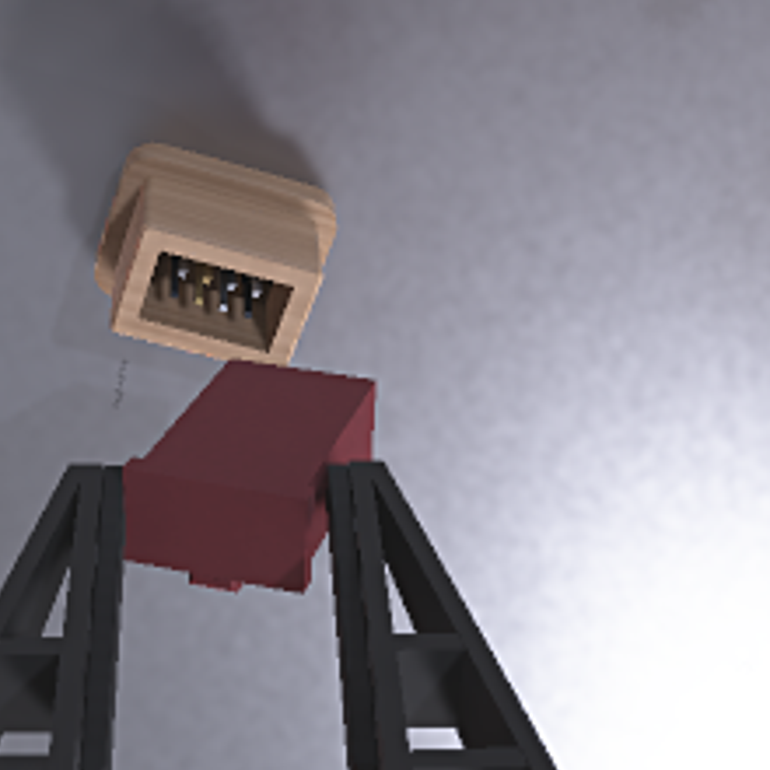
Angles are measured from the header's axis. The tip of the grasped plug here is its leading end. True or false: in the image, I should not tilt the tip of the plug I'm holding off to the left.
False

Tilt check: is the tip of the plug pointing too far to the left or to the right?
right

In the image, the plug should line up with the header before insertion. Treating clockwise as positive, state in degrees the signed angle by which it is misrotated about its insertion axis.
-18°

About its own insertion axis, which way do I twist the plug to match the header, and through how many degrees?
Clockwise, through 18 degrees.

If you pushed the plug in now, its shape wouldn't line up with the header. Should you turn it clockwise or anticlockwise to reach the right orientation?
Turn it clockwise.

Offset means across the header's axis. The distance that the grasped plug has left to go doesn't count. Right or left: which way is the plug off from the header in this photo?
It's off to the right.

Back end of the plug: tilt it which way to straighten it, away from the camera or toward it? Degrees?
Away from the camera, 11°

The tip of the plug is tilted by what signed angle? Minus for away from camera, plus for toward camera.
-11°
